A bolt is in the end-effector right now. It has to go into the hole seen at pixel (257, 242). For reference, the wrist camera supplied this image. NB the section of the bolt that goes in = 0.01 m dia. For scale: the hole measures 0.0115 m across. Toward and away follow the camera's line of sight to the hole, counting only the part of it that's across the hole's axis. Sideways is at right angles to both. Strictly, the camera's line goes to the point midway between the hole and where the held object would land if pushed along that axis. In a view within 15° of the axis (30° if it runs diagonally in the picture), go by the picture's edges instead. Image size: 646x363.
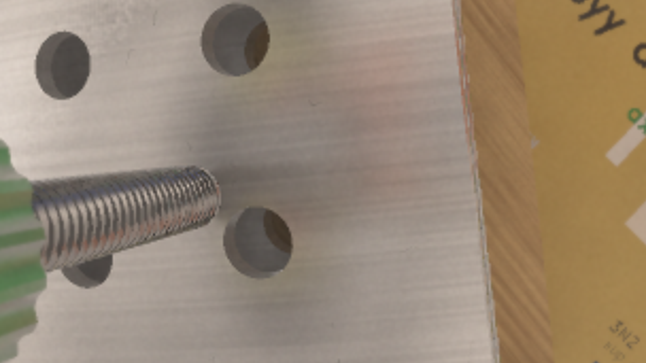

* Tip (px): (193, 196)
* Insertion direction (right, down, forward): [0.01, 0.00, 1.00]
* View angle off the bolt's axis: 25°
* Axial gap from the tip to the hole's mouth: 0.33 cm
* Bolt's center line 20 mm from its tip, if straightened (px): (136, 212)
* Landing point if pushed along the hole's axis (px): (201, 194)
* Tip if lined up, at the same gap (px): (251, 246)

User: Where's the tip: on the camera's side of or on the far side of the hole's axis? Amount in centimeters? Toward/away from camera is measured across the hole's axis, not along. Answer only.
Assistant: 0.58 cm to the far side

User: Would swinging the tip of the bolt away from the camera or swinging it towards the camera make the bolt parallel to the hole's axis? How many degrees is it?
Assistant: 1° away

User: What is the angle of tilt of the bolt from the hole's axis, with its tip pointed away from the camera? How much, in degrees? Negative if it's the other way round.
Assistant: -1

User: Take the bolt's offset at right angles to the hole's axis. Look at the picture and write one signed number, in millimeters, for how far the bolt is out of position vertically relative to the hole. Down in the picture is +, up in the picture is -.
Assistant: -10.4 mm

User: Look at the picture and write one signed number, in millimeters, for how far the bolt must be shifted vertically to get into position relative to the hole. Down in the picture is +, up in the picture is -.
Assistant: +10.4 mm

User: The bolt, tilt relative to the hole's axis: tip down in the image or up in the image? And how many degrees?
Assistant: 2° down

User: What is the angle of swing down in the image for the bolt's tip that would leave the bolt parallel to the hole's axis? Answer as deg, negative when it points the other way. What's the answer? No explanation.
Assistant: -2
